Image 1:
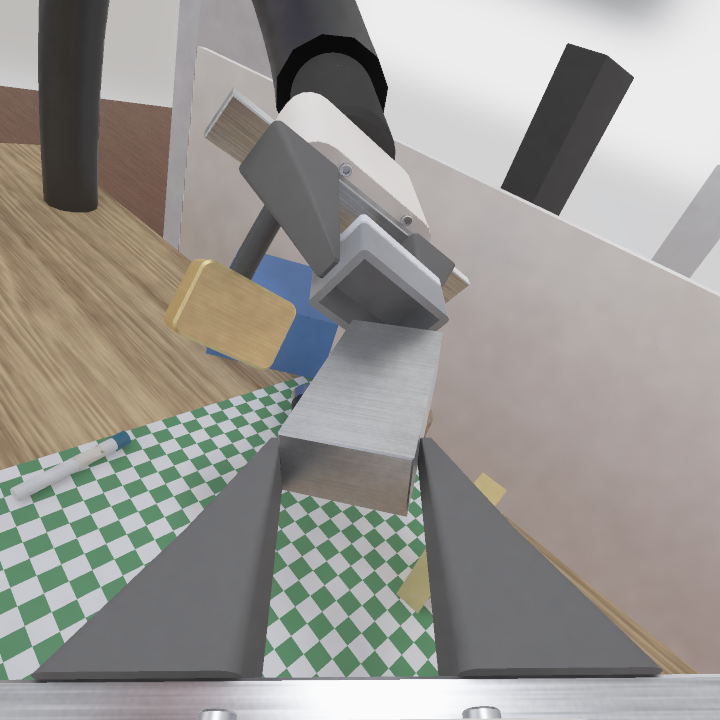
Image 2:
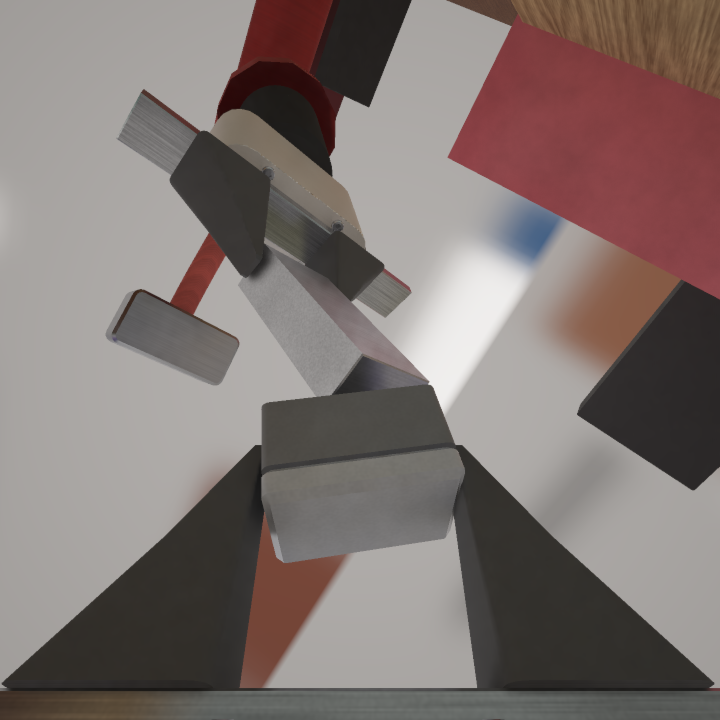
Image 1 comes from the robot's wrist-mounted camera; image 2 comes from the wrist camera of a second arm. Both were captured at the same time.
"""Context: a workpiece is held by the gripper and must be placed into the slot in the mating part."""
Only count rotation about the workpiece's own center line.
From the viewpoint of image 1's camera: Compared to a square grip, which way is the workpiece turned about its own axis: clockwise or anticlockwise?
Clockwise
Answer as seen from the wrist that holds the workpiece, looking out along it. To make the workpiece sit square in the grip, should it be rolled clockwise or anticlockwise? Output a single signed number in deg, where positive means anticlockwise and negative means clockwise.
1.9
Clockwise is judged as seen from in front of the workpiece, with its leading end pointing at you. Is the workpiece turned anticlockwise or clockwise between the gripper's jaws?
Anticlockwise
